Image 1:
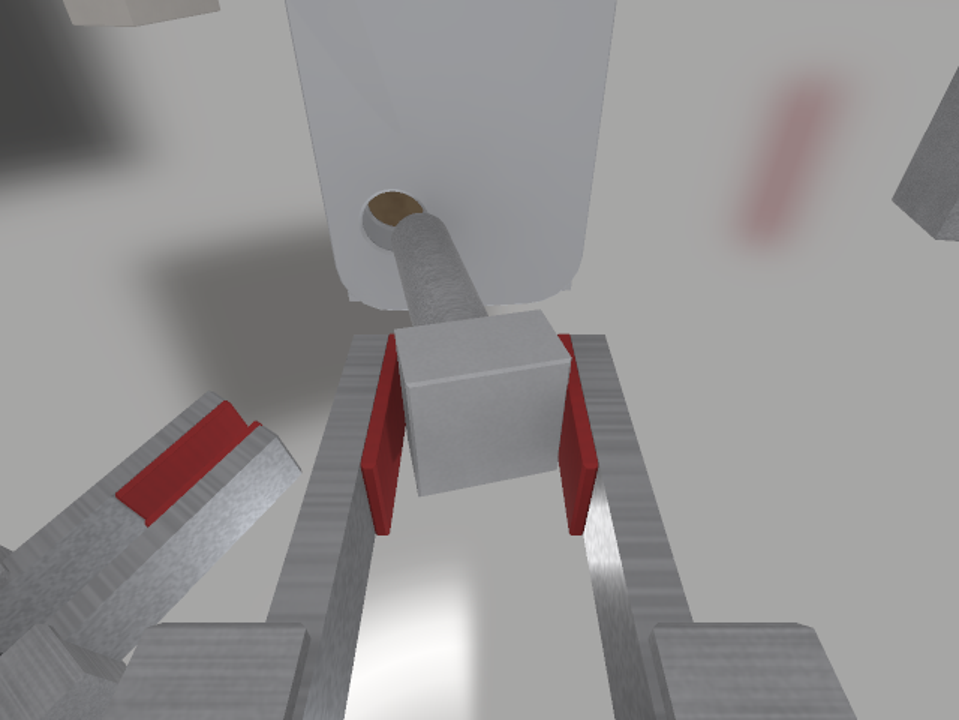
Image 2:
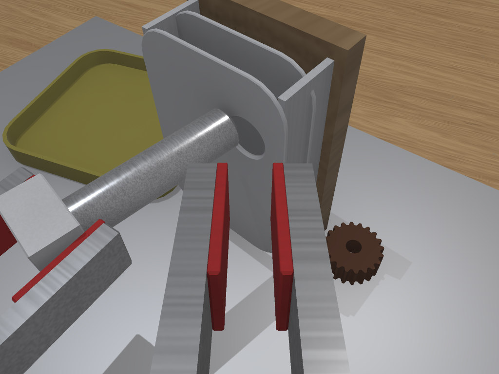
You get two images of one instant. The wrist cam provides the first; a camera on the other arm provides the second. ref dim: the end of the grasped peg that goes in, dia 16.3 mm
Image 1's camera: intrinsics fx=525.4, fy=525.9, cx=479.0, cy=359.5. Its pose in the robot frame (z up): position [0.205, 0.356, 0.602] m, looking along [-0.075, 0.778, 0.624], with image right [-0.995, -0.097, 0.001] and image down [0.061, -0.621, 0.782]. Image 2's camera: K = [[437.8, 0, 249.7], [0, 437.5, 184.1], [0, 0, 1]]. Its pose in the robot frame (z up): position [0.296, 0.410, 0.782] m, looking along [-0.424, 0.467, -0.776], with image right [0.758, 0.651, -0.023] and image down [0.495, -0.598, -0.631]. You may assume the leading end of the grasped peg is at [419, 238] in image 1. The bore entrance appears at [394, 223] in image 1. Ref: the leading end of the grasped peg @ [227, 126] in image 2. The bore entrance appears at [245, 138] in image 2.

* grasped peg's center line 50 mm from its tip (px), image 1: [455, 336]
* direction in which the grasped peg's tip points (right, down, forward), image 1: [-0.24, -0.59, 0.77]
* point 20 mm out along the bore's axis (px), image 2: [208, 168]
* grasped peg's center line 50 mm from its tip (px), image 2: [111, 198]
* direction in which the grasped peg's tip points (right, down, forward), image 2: [0.75, -0.53, 0.38]
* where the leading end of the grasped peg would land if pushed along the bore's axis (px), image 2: [231, 123]
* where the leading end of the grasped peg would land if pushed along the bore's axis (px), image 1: [419, 235]

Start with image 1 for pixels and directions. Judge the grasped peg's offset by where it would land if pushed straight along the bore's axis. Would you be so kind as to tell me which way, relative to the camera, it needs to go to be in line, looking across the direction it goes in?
Toward the camera

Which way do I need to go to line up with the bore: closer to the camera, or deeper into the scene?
Closer to the camera.

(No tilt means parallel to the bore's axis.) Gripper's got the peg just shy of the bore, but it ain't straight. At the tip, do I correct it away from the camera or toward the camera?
Toward

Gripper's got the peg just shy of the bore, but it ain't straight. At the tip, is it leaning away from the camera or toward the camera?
Away

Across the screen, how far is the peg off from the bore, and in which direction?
7 mm to the right

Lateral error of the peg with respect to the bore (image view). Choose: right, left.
Right
